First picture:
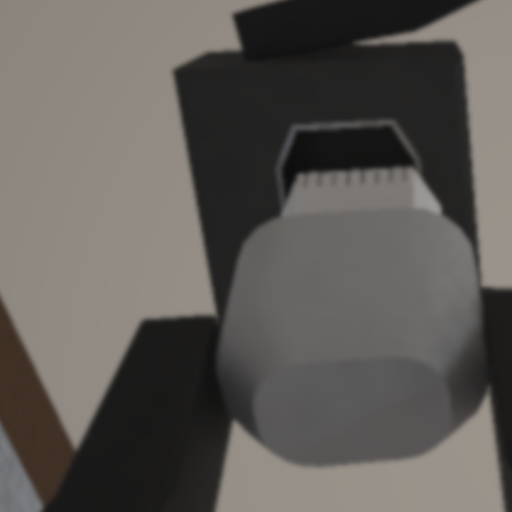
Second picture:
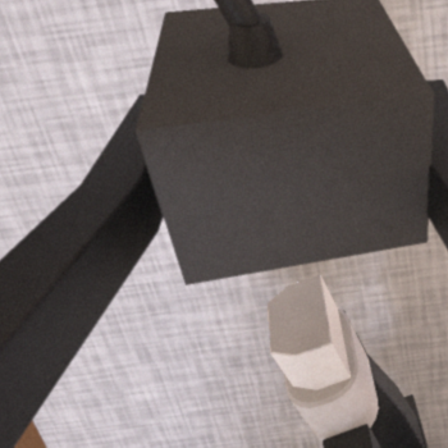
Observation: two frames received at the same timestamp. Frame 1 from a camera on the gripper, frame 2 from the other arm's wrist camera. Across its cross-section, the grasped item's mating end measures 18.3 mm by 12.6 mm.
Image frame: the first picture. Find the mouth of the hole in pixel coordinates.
[349, 174]

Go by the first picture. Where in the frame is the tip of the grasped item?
[362, 219]

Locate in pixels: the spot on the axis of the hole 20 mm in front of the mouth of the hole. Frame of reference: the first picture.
[342, 204]

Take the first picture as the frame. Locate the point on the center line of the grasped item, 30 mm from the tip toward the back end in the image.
[356, 361]

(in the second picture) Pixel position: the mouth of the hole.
[279, 203]

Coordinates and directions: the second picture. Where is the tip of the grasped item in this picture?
[297, 316]

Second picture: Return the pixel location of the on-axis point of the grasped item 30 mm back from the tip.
[338, 386]

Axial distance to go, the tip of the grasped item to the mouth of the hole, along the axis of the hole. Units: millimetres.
29 mm

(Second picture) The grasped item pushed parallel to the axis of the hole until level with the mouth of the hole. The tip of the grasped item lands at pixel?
[280, 213]

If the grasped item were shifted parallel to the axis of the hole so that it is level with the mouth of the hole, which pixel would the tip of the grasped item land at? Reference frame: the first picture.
[369, 173]

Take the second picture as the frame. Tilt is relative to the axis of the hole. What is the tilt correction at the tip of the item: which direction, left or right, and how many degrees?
Right, 13°

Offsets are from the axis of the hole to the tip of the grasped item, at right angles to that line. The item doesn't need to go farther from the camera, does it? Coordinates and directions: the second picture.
Yes, it does.

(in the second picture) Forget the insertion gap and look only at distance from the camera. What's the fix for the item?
Move it away from the camera.

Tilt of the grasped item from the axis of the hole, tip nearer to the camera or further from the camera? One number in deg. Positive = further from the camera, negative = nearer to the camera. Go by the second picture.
0

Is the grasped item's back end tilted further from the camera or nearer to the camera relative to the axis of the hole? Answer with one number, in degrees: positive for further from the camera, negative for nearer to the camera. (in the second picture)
0

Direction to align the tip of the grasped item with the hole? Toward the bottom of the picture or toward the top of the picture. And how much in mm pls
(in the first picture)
0 mm
